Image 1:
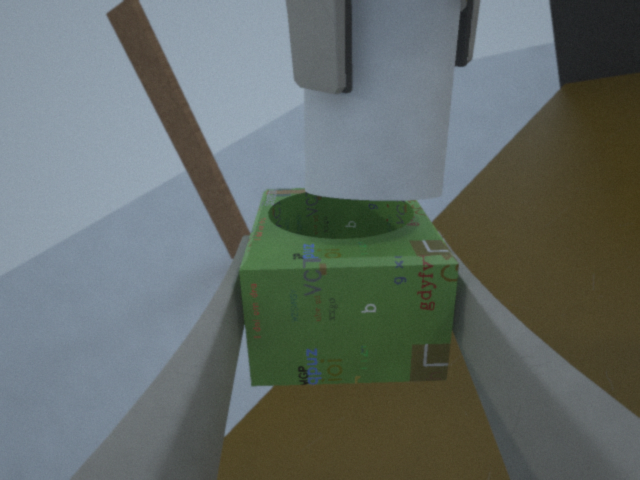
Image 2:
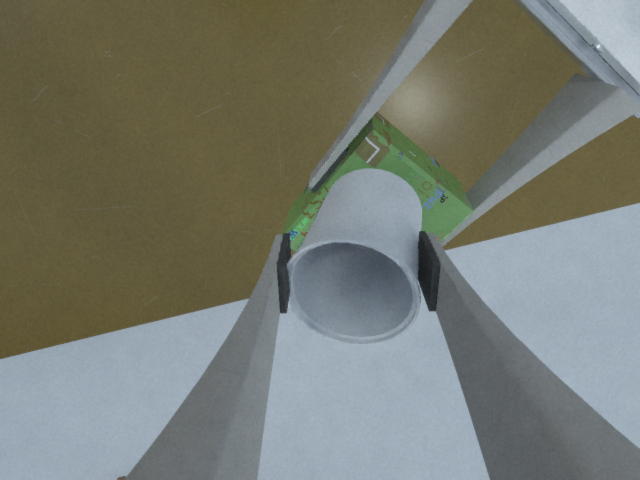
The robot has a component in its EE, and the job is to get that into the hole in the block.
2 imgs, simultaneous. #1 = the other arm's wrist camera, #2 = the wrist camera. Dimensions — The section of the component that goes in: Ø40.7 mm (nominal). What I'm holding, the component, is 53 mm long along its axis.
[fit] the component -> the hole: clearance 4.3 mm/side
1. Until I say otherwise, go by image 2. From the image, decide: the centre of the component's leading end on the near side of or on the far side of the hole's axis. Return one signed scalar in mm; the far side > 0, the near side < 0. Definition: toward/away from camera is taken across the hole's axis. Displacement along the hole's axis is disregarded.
-17.3

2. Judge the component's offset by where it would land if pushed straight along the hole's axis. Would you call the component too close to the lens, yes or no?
Yes

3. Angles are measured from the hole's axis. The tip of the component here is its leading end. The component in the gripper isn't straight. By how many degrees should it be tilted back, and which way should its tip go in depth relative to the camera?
7°, tip away from the camera

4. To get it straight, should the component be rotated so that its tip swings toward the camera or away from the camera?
Away from the camera

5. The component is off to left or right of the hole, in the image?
Right

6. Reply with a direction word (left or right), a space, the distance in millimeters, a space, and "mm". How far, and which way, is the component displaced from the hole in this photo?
right 3.2 mm

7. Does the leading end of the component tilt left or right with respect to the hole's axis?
right

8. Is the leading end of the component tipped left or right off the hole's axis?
right
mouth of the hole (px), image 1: (340, 210)
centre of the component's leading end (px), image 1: (372, 191)
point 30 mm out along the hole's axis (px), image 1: (340, 120)
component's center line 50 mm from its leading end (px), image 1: (380, 12)
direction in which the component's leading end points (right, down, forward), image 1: [-0.02, 0.98, 0.22]
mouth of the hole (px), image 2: (365, 236)
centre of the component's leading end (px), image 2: (372, 212)
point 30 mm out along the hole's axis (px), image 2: (365, 271)
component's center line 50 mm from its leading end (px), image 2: (350, 291)
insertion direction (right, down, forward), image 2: [0.09, -0.48, 0.87]
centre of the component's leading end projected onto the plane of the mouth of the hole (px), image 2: (372, 201)
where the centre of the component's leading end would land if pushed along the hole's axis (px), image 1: (371, 225)
